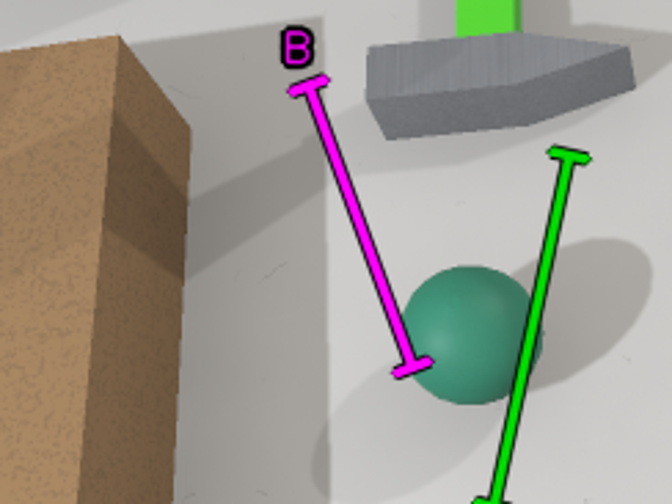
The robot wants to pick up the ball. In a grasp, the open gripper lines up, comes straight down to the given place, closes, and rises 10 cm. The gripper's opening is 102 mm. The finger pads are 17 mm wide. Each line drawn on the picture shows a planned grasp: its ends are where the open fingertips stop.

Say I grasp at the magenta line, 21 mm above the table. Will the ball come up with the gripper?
No.
